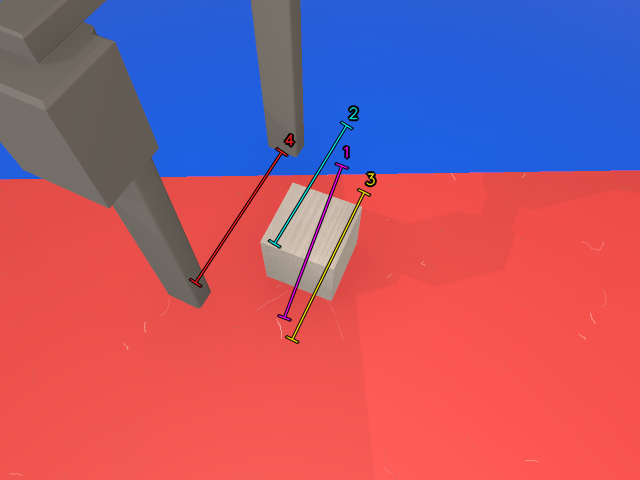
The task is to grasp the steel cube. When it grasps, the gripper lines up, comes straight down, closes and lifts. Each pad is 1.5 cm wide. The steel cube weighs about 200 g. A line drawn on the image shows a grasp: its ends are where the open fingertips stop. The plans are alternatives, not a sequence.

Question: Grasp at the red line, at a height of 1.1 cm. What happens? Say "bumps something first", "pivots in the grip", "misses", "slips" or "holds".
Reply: misses

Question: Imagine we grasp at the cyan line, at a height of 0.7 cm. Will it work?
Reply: No
